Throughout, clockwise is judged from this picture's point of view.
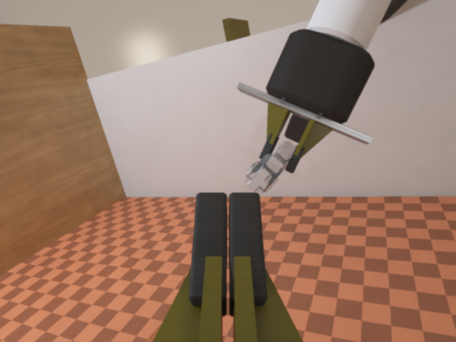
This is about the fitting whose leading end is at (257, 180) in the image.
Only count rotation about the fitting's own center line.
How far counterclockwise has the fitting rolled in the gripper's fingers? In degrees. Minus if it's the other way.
-16.8
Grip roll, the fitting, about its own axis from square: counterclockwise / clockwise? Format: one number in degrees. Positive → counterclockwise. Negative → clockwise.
-16.8
